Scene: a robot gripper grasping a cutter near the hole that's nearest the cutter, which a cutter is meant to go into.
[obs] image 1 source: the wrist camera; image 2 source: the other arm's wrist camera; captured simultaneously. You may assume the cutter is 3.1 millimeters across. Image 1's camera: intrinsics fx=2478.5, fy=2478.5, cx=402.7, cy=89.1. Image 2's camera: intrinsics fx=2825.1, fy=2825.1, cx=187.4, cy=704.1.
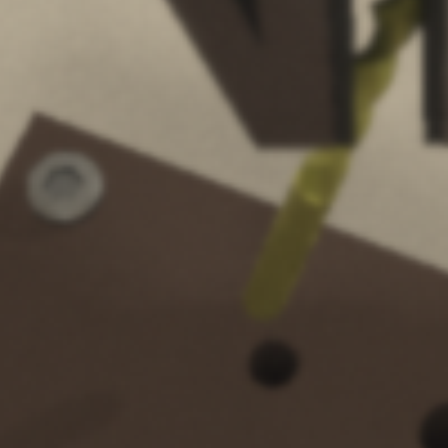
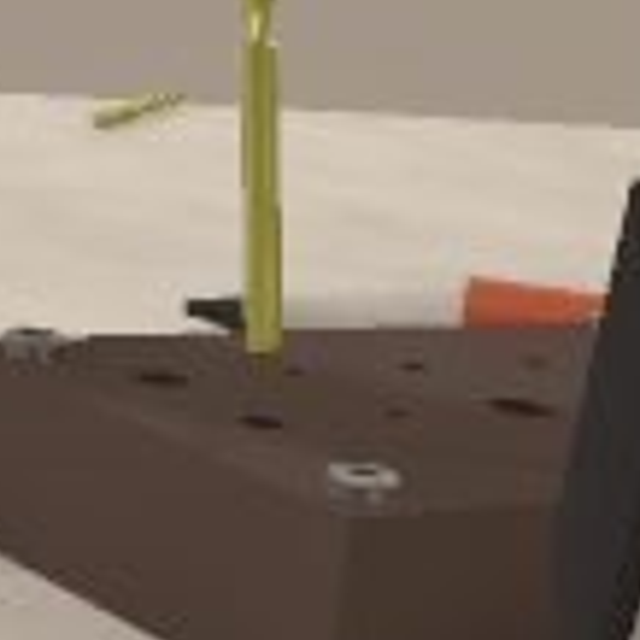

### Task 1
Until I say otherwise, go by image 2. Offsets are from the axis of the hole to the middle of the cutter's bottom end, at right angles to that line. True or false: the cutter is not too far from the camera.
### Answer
True

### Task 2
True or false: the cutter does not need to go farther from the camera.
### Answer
False

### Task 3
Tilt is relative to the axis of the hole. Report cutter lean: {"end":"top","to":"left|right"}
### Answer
{"end":"top","to":"left"}

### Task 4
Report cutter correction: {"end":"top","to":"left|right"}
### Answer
{"end":"top","to":"right"}

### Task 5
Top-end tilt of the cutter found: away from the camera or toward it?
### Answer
The top end is tilted 8° away from the camera.
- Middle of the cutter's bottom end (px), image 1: [262, 301]
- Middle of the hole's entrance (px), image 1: [272, 361]
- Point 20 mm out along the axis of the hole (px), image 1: [258, 259]
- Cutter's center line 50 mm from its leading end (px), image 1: [393, 16]
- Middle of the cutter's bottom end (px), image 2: [264, 353]
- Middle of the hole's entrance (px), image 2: [264, 422]
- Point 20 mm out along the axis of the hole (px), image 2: [295, 184]
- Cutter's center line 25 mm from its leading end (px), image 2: [257, 42]
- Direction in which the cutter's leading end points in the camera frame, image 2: [0.03, 0.98, 0.19]
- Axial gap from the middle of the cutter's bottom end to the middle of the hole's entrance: 6.3 mm
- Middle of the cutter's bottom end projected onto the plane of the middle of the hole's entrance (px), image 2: [255, 427]
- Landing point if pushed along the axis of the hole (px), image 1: [266, 332]
